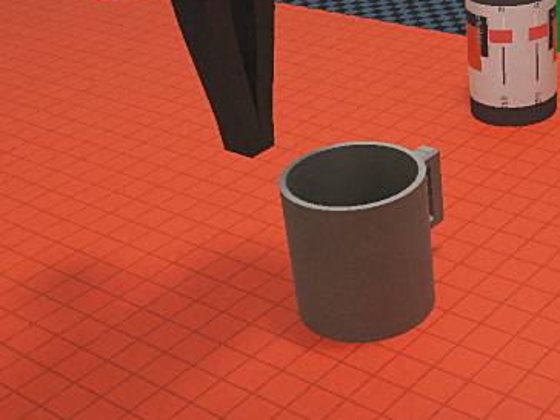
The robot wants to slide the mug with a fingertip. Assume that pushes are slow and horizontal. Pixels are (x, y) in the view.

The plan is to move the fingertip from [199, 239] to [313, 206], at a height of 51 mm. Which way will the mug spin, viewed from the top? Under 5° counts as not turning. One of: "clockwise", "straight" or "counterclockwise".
clockwise

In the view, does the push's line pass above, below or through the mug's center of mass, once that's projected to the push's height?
Above it
